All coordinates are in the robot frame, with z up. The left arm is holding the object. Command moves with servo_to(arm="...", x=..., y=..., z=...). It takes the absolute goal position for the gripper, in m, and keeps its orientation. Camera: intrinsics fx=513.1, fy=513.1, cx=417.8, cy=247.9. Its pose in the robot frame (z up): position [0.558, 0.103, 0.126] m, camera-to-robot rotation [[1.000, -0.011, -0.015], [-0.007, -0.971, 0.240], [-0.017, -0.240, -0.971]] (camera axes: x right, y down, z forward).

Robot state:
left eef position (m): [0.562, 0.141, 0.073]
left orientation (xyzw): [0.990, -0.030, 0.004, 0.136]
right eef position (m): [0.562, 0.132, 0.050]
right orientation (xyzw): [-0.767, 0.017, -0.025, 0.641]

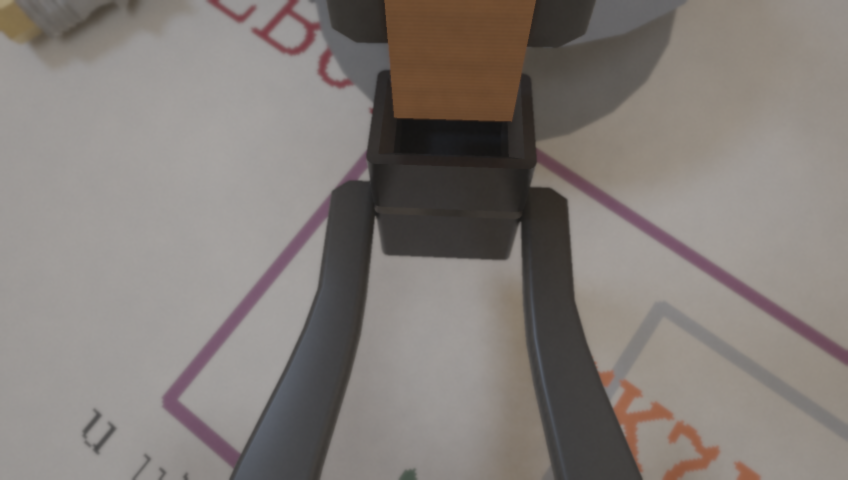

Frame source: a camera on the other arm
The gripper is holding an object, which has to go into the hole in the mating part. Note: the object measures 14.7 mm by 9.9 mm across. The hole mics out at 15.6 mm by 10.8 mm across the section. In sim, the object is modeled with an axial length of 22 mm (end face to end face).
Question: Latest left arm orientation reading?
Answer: [0.990, -0.030, 0.004, 0.136]
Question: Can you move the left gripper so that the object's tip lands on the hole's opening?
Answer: servo_to(arm="left", x=0.562, y=0.140, z=0.069)
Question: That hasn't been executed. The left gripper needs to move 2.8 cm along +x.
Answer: servo_to(arm="left", x=0.590, y=0.141, z=0.073)
